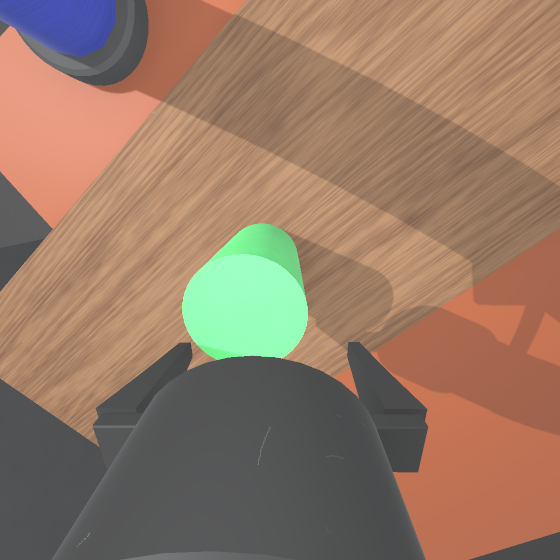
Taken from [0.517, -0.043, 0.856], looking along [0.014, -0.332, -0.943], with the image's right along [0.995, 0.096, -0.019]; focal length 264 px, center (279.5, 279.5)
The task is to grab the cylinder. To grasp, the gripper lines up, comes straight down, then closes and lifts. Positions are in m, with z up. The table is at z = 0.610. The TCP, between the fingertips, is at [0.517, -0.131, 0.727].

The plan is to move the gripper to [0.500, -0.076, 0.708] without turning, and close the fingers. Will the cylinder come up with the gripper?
No.
